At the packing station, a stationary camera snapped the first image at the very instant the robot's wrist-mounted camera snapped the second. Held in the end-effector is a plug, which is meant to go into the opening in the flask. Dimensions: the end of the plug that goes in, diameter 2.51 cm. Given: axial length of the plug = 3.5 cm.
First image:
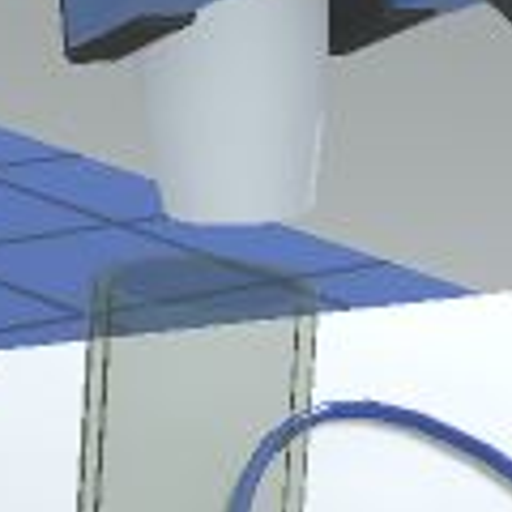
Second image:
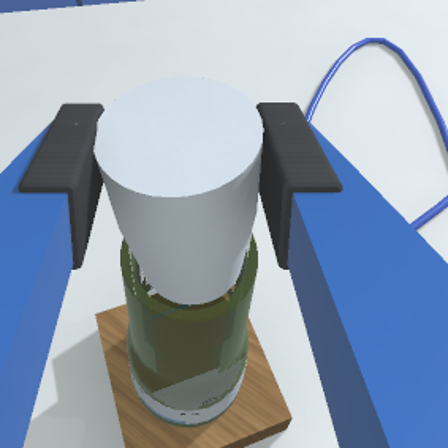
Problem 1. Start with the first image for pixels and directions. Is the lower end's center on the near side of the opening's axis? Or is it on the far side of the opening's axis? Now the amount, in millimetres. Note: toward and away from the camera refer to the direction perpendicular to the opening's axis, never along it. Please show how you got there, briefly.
The first image: lower end at (238, 208), opening at (205, 283)
The second image: lower end at (192, 257), opening at (189, 251)
Let g be the gap along the axis, d the offset away from the first image's camera, and s the offset to the right in the first image
s ≈ 3.7 mm
In the first image it looks 10.2 mm out along the axis: 0.96 g + 0.27 d = 10.2
In the second image it looks -1.0 mm out along the axis: 0.48 g + 0.81 d - 0.34 s = -1.0
Solving: g = 12.6 mm, d = -7.2 mm
So: 7.2 mm to the near side
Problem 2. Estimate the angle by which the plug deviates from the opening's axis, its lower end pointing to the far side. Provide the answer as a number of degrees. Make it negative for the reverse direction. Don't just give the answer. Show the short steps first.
If it were straight, the plug would be seen about 75° from end-on
It's seen about 78° from end-on
Its top leans 78 - 75 = 3° to the far side, so its lower end points to the near side
So: -3
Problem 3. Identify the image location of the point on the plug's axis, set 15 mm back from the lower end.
(233, 97)
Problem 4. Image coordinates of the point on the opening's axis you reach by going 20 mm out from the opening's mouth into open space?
(215, 139)
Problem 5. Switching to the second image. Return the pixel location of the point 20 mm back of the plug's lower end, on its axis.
(184, 191)
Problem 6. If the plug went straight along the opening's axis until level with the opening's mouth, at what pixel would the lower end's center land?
(191, 286)
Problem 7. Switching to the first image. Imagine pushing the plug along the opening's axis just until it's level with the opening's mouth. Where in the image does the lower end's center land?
(232, 299)
